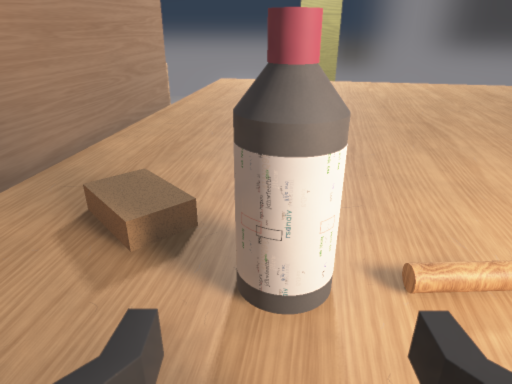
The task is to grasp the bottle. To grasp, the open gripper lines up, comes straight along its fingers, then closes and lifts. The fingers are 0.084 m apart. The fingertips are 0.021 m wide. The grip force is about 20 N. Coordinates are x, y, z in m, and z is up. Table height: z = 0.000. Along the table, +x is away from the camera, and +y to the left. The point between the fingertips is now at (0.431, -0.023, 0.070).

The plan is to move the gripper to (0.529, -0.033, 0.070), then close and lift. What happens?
It slips out as the fingers close.

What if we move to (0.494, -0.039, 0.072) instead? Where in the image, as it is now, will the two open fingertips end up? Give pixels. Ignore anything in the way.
(223, 231) and (395, 232)
